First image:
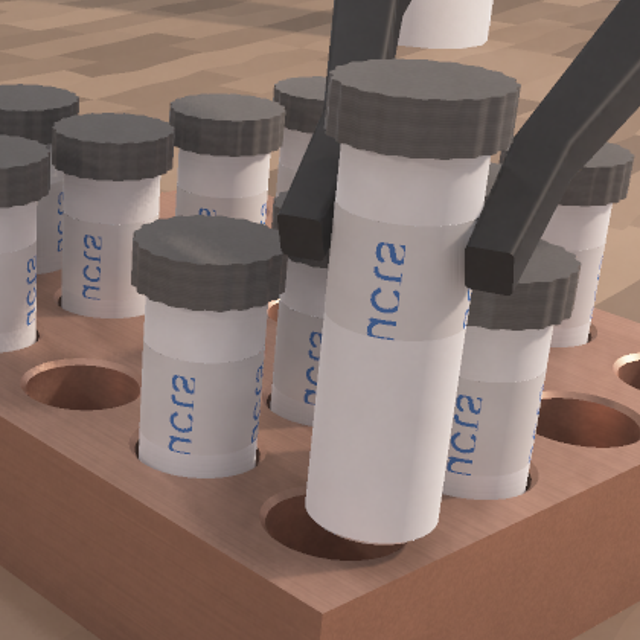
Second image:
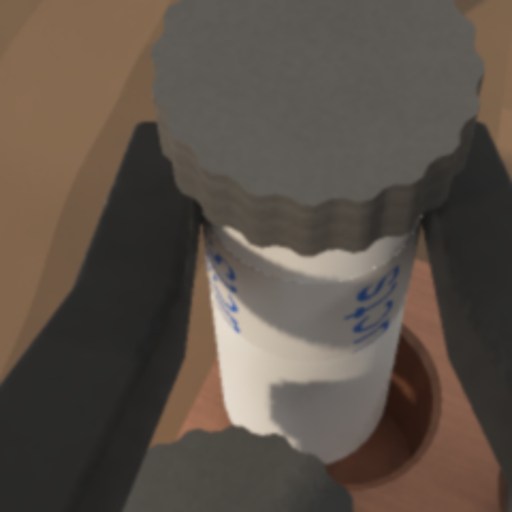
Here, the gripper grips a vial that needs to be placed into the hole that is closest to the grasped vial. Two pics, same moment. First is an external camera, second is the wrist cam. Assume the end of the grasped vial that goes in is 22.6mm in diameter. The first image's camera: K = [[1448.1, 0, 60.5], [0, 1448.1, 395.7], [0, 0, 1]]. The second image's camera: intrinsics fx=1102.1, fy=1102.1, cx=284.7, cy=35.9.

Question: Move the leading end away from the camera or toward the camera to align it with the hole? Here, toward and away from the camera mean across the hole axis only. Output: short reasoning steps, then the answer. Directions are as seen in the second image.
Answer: The second image: leading end at [304, 385], hole at [347, 392]
The first image: leading end at [370, 514], hole at [335, 521]
Let g be the gap along the axis, d the offset away from the second image's camera, and s the offset to the right in the second image
s ≈ -6.0 mm
In the second image it looks 0.1 mm out along the axis: 0.35 g + 0.94 d + 0.05 s = 0.1
In the first image it looks 1.9 mm out along the axis: 0.87 g - 0.45 d + 0.18 s = 1.9
Solving: g = 3.1 mm, d = -0.7 mm
So: away
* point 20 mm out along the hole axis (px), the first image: [346, 418]
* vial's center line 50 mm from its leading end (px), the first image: [404, 238]
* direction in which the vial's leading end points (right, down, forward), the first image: [-0.02, 0.91, 0.42]
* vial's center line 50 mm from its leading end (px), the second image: [311, 206]
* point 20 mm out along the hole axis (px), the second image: [354, 335]
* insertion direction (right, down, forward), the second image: [0.00, 0.62, 0.79]
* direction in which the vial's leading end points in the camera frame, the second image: [0.00, 0.62, 0.79]
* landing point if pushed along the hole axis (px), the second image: [304, 393]
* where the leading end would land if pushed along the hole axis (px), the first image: [368, 529]
